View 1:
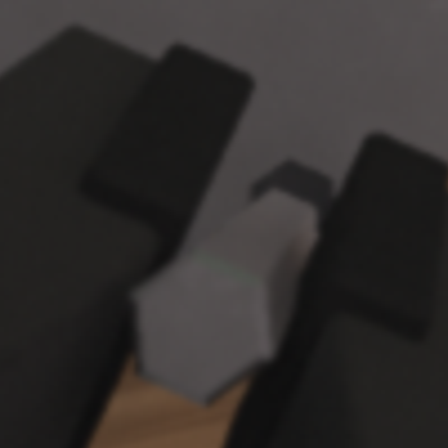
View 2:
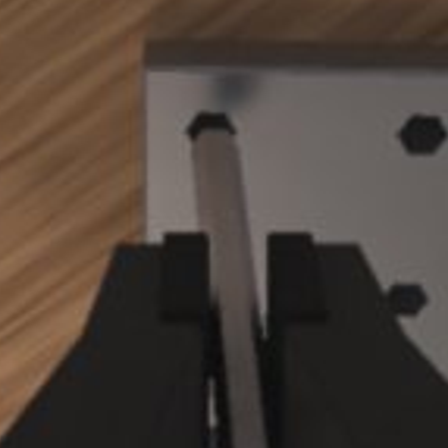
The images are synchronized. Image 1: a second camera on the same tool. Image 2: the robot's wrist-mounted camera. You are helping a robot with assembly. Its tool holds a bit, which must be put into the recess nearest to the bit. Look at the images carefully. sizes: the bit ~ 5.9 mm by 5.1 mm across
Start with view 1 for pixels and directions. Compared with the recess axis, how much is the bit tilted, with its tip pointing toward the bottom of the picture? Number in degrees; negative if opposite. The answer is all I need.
7
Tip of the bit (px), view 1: [277, 233]
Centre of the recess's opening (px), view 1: [292, 207]
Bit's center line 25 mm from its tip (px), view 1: [253, 262]
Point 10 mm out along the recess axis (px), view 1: [287, 233]
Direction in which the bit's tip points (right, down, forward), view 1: [-0.08, 0.14, 0.99]
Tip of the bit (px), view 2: [214, 145]
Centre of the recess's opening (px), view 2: [211, 131]
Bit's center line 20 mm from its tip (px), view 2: [225, 249]
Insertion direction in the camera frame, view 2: [0.00, -0.50, 0.87]
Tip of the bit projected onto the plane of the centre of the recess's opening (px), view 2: [214, 124]
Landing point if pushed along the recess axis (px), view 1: [280, 219]

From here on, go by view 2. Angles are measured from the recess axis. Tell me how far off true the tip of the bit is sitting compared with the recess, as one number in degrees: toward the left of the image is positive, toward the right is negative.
3°

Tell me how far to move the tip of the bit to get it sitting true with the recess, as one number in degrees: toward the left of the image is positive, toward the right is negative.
-3°
